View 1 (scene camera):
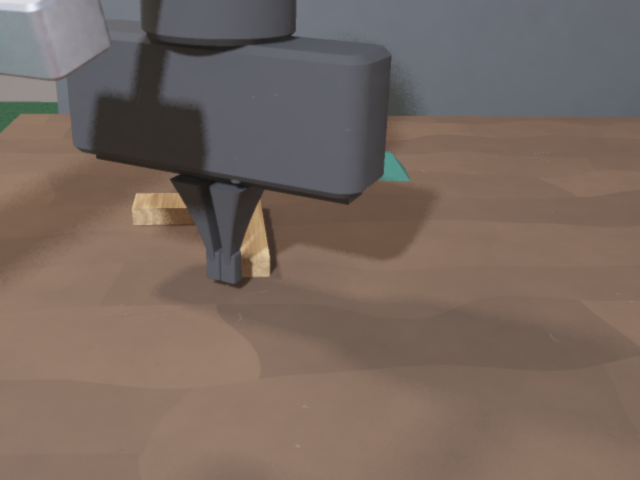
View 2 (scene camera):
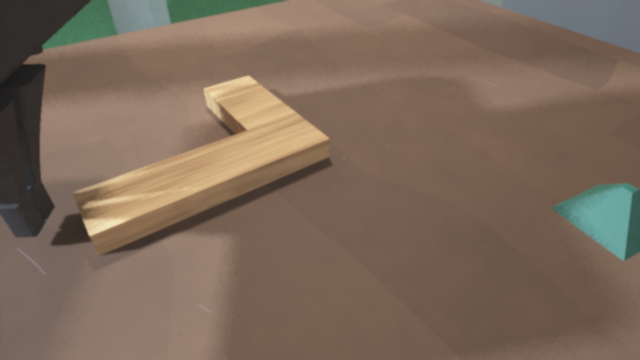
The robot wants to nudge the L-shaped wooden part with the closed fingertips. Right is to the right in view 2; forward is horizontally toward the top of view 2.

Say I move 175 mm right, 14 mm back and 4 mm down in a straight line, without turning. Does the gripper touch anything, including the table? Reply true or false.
true
